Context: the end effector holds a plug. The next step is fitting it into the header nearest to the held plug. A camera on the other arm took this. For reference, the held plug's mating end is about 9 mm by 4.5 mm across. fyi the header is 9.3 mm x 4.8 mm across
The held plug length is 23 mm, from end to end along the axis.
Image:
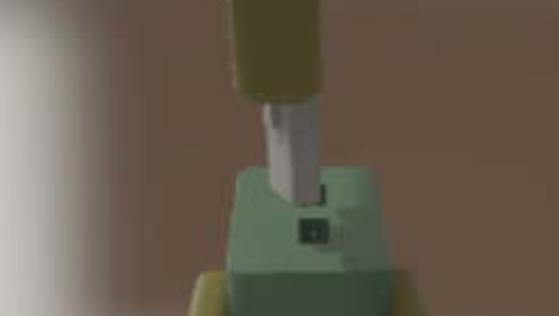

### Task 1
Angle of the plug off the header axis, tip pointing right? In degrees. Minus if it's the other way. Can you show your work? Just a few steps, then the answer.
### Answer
Tip at x=295, y=194
10 mm back along its center line: x=292, y=126
If it were straight, that would be at x=292, y=127
The difference has a component of 0.1 px right
At about 7.2 px/mm, that's 0.1 / 7.2 = 0.0 mm
Its rear end leans asin(0.0 / 10) = 0° that way
Final answer: 0
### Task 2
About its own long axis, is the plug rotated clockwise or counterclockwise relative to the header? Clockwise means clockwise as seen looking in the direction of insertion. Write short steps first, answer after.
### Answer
Across its tip, its midline runs from x=280, y=196 to x=309, y=192
Matched to the header, that would run from x=279, y=194 to x=310, y=194
So it's rolled about 23° counterclockwise
Final answer: counterclockwise
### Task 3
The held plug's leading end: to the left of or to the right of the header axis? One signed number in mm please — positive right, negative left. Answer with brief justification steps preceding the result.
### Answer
Tip at x=295, y=194, header at x=314, y=230
Gap along the axis ≈ 7.1 mm
Pushed straight in, it lands at x=296, y=239
Its miss has a component of 17.7 px left
Scale that way ≈ 6.67 px/mm
Offset = 17.7 / 6.67 = 2.7 mm
Final answer: -2.7
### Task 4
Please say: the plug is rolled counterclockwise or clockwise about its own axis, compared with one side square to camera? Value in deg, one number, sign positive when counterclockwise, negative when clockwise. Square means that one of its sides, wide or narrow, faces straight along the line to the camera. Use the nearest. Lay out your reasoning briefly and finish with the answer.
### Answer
Across its tip, its midline runs from x=280, y=196 to x=309, y=192
Square to the camera, that would run from x=279, y=194 to x=310, y=194
So it's rolled about 22° counterclockwise
Final answer: 22
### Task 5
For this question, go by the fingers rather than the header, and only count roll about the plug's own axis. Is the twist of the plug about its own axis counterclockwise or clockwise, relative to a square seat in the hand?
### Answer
counterclockwise
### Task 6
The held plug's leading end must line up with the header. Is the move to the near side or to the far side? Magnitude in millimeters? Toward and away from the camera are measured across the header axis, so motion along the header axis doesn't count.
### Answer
3.0 mm to the far side
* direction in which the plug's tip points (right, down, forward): [-0.03, 0.86, 0.51]
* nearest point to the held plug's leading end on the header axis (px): x=313, y=186
